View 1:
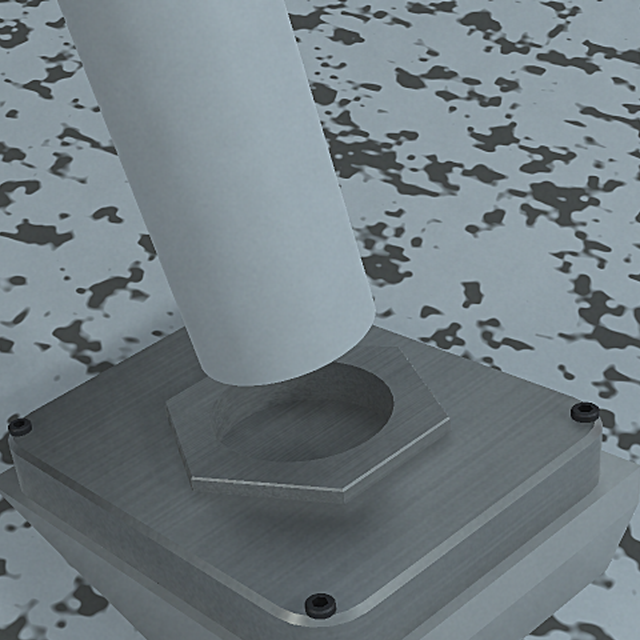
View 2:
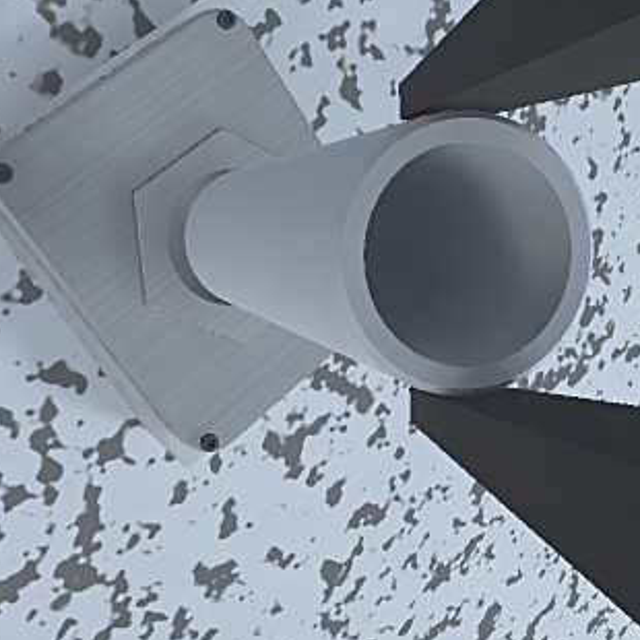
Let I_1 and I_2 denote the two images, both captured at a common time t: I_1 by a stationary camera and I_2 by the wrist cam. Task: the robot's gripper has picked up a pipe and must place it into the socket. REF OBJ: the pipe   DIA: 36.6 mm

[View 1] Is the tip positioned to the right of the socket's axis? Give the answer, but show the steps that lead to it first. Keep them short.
Tip at [285, 332], socket at [300, 408]
Gap along the axis ≈ 18.1 mm
Pushed straight in, it lands at [294, 407]
Its miss has a component of 5.3 px left
Scale that way ≈ 4.83 px/mm
Offset = 5.3 / 4.83 = 1.1 mm
=> no
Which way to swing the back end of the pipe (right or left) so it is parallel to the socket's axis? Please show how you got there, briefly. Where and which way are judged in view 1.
Tip at [285, 332]
50 mm back along its center line: [206, 102]
If it were straight, that would be at [256, 90]
The difference has a component of 51.9 px left
At about 5.59 px/mm, that's 51.9 / 5.59 = 9.3 mm
Its back end leans asin(9.3 / 50) = 11° that way, so its tip points right
=> right
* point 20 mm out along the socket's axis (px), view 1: [290, 325]
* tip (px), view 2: [254, 237]
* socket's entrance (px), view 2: [233, 237]
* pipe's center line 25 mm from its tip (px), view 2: [276, 239]
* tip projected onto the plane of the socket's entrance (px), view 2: [229, 235]
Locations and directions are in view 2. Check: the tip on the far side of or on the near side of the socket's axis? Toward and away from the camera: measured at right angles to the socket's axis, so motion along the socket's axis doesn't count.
near side
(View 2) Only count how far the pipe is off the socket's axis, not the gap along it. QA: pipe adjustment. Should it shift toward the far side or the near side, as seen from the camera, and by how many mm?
Far side, 1.1 mm
